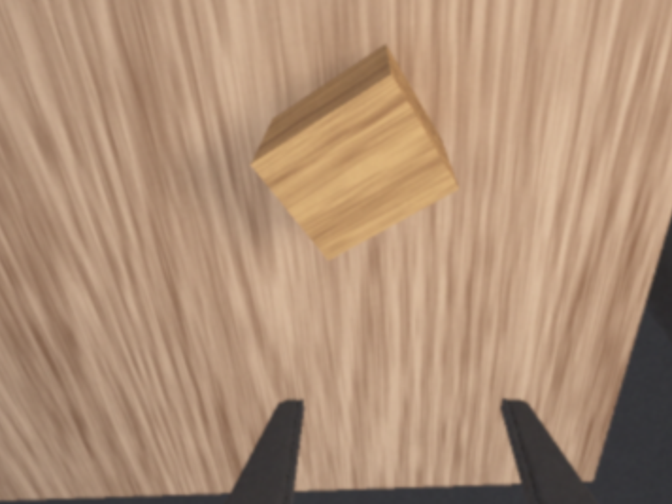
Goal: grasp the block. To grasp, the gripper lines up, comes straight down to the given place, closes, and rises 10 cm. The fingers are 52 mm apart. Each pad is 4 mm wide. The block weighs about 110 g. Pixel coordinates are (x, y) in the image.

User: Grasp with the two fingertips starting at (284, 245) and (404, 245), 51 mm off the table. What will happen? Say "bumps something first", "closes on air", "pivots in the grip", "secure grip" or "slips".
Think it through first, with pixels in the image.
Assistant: Way in: clear.
The fingers overlap it by 5 mm from their tips.
They meet a corner or a slope.
That's too steep for friction to hold.
Answer: slips
